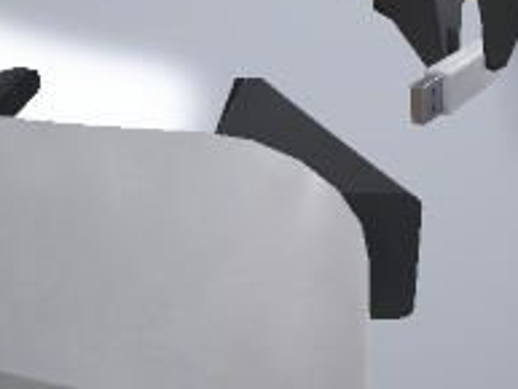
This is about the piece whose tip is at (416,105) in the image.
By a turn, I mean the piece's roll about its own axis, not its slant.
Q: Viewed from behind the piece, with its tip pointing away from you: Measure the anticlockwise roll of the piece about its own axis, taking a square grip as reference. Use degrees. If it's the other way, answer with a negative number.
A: +28
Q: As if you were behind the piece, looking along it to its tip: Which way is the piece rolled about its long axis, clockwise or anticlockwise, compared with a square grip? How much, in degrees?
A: anticlockwise, 28°
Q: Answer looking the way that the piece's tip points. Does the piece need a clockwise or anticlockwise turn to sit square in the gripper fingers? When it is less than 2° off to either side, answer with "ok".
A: clockwise
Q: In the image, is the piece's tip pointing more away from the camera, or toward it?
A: toward
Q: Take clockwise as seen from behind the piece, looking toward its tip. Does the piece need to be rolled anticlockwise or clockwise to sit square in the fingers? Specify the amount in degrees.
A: clockwise, 28°
